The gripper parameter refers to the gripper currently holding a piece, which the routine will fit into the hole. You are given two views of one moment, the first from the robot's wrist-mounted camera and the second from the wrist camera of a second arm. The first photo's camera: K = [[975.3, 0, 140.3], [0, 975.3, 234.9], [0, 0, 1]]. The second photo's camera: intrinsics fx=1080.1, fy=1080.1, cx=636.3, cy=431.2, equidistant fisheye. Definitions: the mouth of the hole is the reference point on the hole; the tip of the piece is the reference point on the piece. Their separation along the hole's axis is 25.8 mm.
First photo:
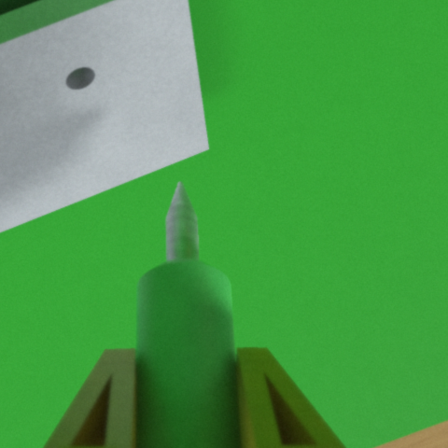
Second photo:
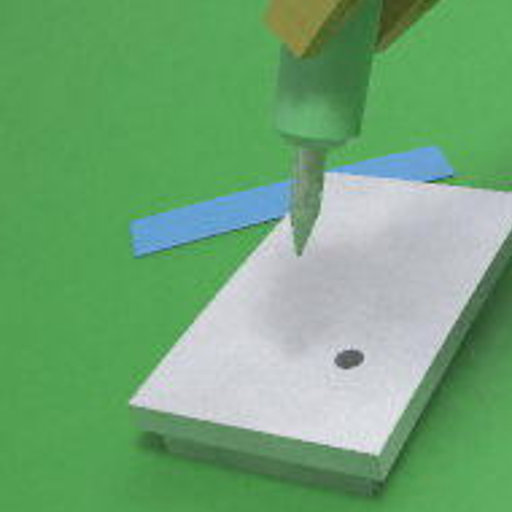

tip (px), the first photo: (180, 183)
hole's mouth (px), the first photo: (80, 78)
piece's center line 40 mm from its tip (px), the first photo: (187, 420)
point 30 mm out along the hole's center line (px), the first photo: (144, 219)
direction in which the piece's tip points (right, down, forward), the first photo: [0.00, -0.80, 0.60]
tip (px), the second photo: (298, 255)
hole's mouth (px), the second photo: (349, 359)
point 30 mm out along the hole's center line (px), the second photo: (322, 207)
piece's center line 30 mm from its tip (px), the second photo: (326, 58)
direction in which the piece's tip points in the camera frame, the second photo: [-0.22, 0.88, 0.42]
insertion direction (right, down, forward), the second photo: [-0.03, 0.73, 0.68]
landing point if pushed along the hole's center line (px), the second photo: (325, 386)
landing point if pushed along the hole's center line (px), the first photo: (123, 66)

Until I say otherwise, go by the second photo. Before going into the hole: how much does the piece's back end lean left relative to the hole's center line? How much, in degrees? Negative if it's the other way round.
-17

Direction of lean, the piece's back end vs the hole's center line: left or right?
right

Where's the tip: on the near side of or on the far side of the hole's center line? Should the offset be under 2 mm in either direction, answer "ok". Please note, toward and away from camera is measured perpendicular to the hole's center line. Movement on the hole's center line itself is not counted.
near side

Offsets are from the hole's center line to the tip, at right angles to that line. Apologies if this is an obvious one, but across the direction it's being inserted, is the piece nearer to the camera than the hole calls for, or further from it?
nearer

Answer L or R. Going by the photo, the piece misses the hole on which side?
L

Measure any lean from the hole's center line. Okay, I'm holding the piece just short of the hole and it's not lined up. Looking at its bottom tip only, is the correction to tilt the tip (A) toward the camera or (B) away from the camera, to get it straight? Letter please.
B

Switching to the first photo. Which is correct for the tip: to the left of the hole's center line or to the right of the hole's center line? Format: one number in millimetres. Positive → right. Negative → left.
+7.3

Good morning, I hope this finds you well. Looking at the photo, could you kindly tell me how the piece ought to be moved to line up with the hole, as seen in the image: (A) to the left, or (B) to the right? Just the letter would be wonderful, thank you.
A
